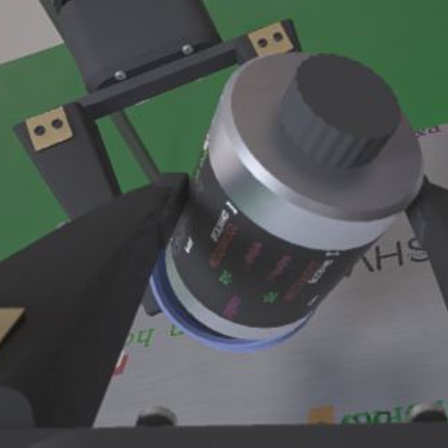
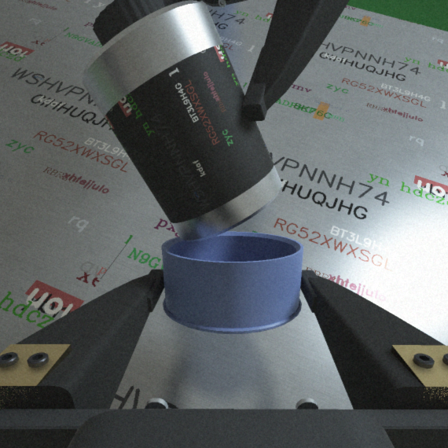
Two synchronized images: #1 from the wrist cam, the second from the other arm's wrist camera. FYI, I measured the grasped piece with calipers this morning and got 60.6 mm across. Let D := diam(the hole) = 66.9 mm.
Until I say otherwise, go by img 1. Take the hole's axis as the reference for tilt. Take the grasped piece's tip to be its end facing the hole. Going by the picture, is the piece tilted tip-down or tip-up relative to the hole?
tip-down

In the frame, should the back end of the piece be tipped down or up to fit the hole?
down

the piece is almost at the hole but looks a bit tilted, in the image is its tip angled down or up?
its tip is angled down.

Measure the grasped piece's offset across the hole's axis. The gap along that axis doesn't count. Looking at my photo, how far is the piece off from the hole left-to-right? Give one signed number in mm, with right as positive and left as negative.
+4 mm

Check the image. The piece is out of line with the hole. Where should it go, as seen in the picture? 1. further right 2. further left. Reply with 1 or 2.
2

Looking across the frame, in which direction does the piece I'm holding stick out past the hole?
To the right.

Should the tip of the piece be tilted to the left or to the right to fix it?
The tip should be tilted to the right.

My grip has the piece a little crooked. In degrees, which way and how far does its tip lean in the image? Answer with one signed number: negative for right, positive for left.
20°

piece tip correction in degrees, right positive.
20

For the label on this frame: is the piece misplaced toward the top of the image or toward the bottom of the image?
Bottom
